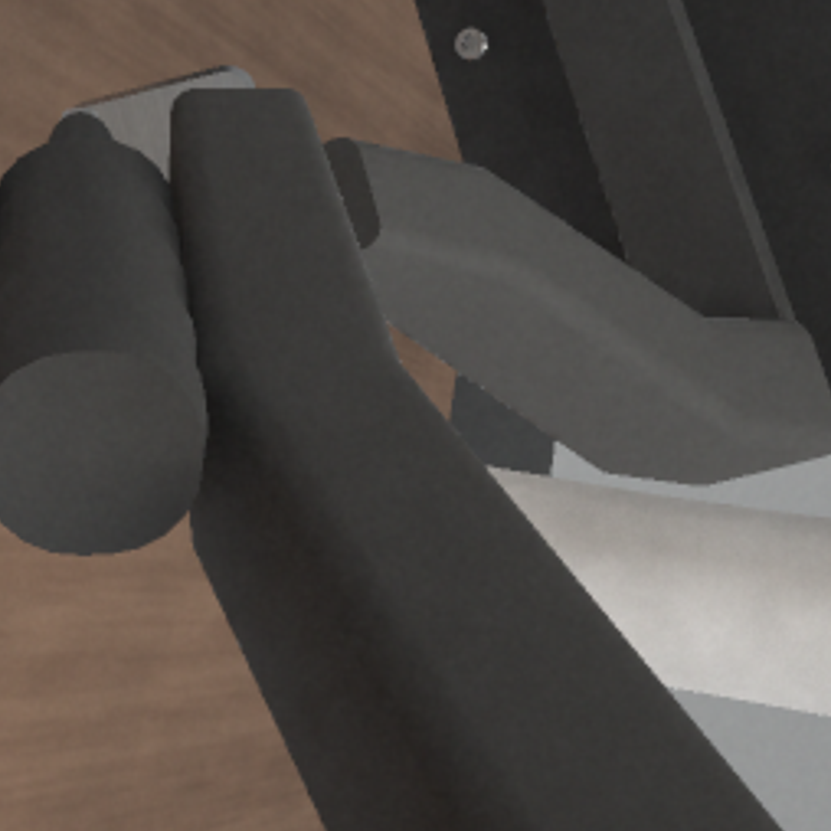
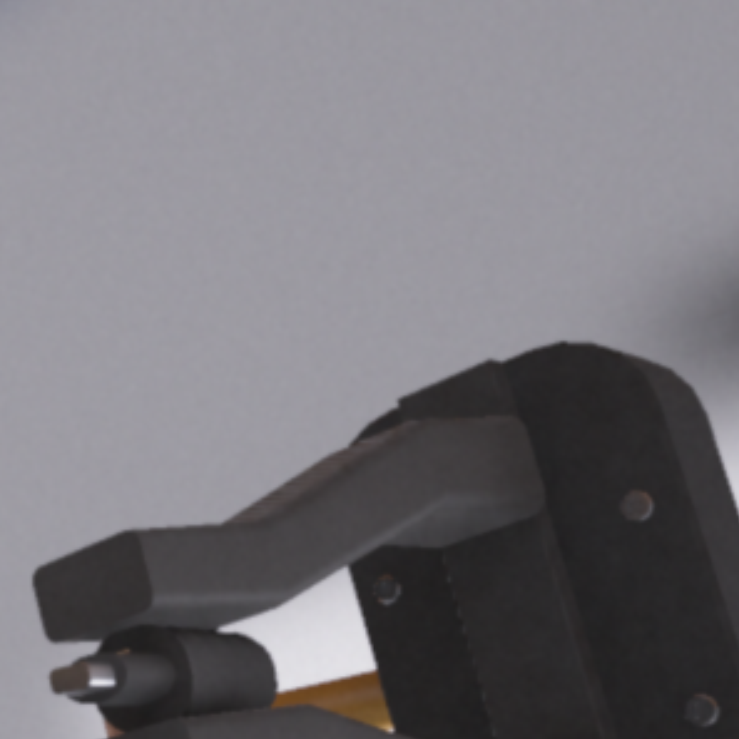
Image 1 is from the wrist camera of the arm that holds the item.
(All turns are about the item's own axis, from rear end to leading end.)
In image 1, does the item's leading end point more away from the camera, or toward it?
away
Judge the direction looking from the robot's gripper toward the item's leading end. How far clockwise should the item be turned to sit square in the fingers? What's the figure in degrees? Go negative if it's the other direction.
3
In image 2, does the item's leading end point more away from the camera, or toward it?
toward
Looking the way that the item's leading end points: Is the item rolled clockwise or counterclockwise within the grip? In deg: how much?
counterclockwise, 3°
